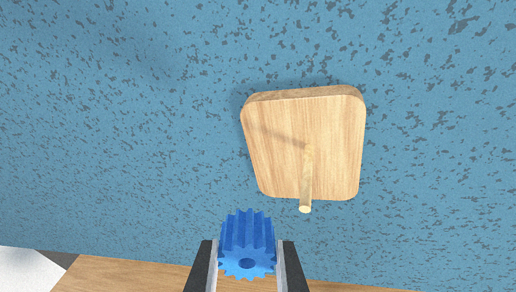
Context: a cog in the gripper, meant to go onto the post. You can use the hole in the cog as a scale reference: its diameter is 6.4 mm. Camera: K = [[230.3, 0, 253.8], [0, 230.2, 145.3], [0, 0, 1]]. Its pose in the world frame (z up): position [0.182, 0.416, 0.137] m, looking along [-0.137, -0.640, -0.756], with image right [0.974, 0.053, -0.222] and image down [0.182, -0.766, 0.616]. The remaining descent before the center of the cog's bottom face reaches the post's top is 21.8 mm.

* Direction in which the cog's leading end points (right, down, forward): [-0.01, -0.50, 0.87]
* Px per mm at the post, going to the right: 2.1

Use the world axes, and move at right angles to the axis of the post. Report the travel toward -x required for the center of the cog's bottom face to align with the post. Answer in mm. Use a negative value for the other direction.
-24.3

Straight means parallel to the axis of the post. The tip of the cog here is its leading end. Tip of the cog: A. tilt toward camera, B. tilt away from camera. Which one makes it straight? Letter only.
A
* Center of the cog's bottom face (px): x=247, y=226
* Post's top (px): x=304, y=209
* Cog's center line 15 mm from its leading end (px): x=246, y=260
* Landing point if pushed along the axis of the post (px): x=258, y=187

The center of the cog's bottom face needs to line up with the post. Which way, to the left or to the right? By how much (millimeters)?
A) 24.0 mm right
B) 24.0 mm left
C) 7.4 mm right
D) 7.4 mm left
A

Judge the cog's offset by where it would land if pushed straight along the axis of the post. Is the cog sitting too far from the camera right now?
No

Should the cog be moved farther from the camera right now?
Yes

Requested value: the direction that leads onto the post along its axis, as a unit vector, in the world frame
[0.00, 0.00, -1.00]

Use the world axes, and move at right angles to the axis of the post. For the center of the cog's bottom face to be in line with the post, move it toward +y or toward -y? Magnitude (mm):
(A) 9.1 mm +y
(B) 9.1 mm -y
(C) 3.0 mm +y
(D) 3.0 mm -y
B

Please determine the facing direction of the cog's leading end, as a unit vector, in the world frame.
[-0.22, -0.17, -0.96]

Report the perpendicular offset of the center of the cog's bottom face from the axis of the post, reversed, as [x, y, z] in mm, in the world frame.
[24.3, -9.1, 0.0]
